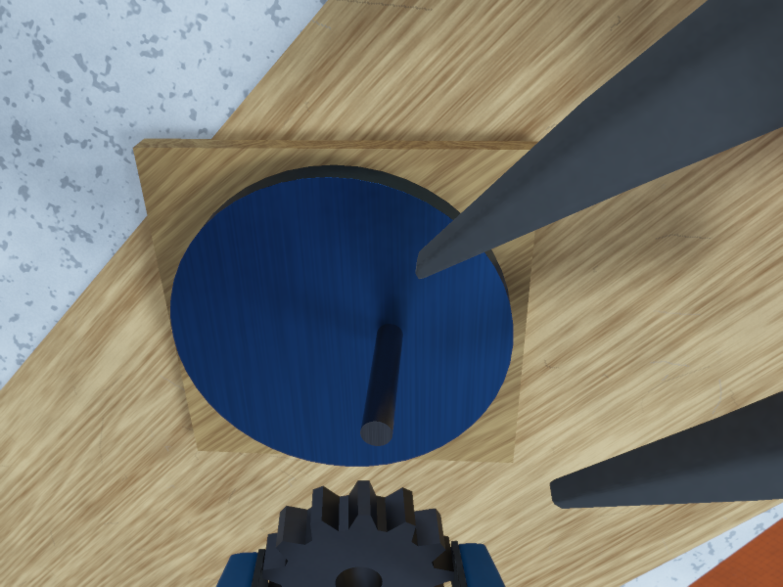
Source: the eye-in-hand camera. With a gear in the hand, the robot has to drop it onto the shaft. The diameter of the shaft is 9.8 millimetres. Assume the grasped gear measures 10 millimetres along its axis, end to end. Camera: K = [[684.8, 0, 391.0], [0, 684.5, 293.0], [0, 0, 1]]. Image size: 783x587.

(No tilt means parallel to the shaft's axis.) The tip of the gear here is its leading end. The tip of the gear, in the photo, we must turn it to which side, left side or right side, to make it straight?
right

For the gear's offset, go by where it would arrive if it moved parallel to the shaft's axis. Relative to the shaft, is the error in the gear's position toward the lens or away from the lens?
Toward the lens
